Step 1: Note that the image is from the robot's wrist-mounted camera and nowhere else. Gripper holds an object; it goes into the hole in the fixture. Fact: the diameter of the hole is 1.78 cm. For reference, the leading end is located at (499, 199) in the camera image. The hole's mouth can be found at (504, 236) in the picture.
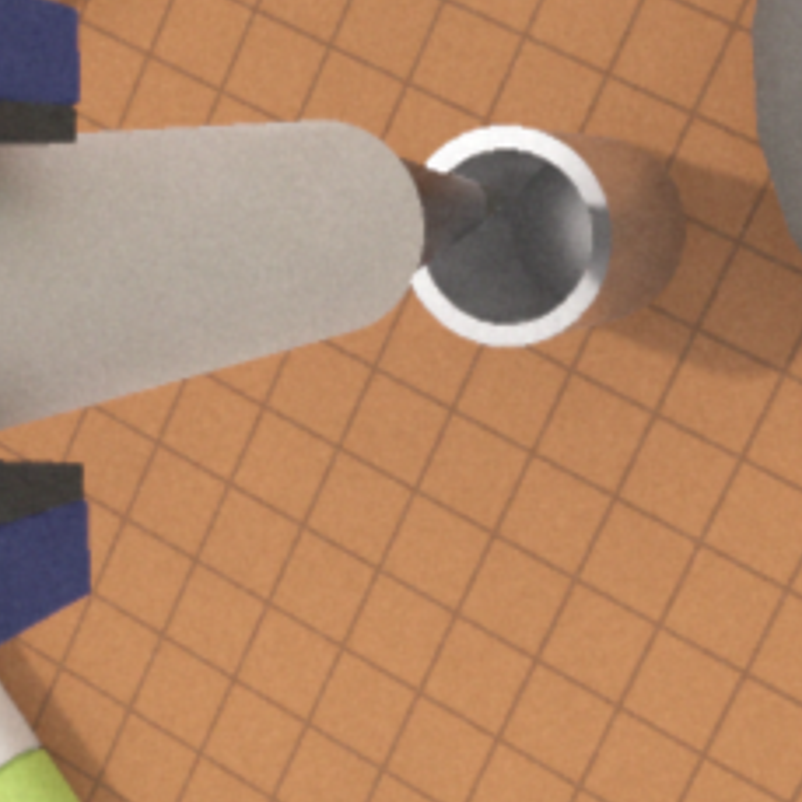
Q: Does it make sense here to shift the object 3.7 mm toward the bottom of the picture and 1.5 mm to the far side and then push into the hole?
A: No. Tilt the object's tail end 3 degrees toward the top of the picture and 4 degrees to the near side, pivoting on its leading end. Then make that move, and slide it straight in.
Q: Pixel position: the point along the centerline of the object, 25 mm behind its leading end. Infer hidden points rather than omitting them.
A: (394, 216)
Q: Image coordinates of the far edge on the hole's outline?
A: (419, 240)
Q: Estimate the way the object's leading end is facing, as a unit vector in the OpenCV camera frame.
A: [0.42, -0.08, 0.90]
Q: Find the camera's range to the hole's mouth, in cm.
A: 19.8 cm
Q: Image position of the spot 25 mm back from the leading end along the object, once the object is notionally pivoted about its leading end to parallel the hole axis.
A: (414, 200)
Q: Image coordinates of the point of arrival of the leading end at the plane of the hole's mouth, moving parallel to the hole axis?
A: (517, 198)
